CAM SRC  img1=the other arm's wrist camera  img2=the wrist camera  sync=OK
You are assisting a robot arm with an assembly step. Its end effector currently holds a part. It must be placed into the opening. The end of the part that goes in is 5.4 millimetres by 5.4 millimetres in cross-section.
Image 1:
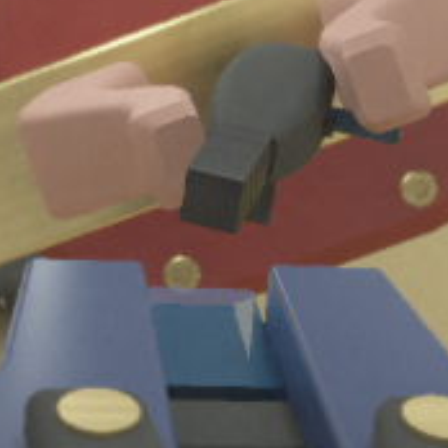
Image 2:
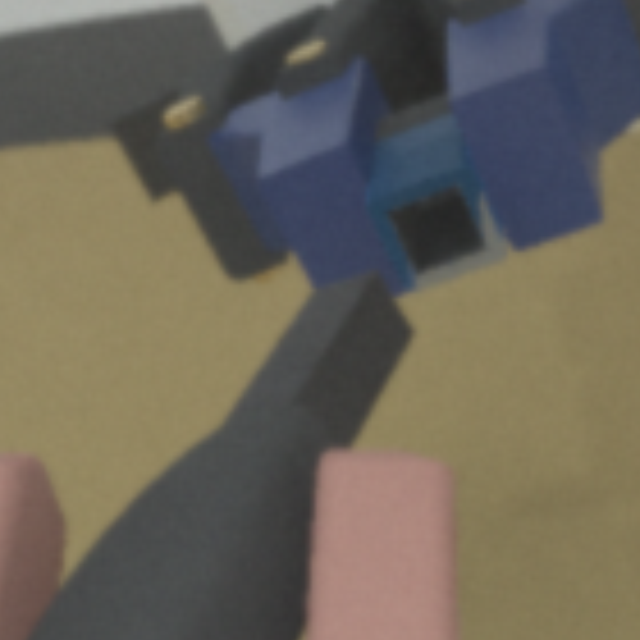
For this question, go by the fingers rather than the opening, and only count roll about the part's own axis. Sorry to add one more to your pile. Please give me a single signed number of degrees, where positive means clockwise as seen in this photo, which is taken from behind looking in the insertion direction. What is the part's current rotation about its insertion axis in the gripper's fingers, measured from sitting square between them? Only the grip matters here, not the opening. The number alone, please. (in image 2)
-30
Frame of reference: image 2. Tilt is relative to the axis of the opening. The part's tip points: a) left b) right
b
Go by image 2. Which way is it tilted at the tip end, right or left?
right
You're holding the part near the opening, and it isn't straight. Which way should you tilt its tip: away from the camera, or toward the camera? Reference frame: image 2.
away
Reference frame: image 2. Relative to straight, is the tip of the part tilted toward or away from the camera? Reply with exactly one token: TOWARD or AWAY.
TOWARD
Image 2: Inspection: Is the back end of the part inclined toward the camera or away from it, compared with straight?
The back end is inclined 10° away from the camera.
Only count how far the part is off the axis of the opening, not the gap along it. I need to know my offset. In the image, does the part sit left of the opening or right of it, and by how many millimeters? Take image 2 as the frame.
Left of it, 5.1 mm
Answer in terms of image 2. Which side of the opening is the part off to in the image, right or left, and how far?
Left, 5.1 mm
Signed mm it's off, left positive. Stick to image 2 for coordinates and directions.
5.1 mm
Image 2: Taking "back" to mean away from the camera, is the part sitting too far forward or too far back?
too far forward
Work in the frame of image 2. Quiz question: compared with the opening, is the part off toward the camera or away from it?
Toward it
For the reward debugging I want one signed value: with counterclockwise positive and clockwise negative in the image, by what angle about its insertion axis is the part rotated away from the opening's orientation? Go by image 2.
5°
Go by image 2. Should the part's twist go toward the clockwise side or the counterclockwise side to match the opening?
clockwise
